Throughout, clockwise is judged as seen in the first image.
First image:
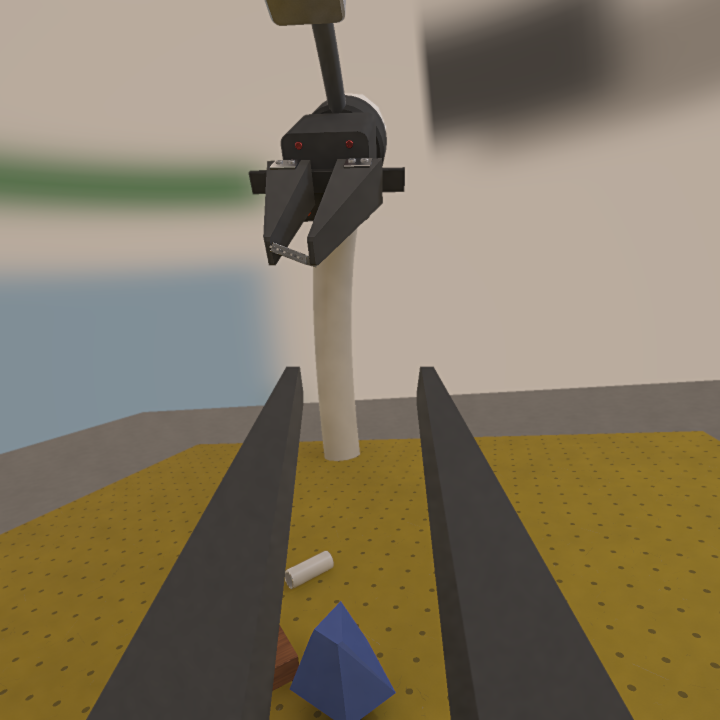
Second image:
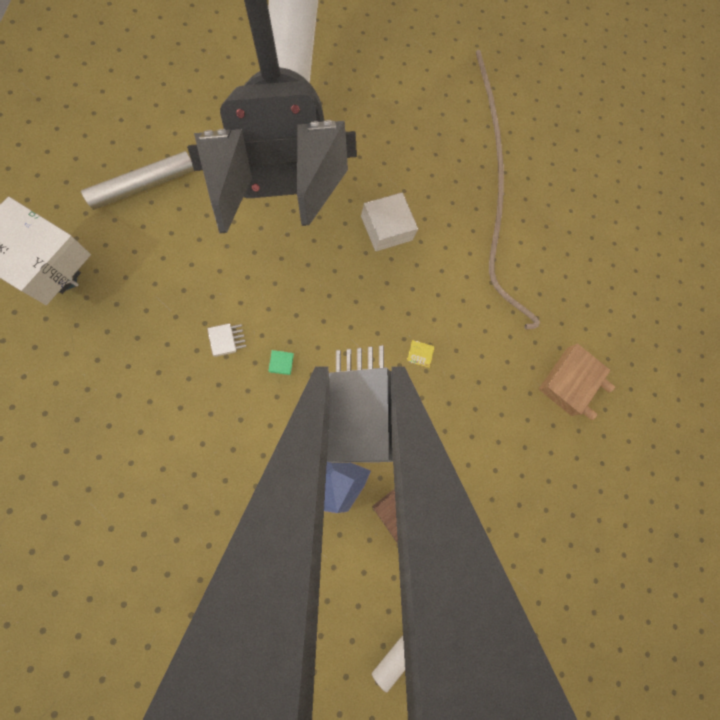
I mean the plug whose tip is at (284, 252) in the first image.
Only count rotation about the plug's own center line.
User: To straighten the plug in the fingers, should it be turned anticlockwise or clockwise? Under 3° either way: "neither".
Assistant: Anticlockwise
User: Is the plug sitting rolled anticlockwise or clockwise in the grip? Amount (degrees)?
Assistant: 20° clockwise
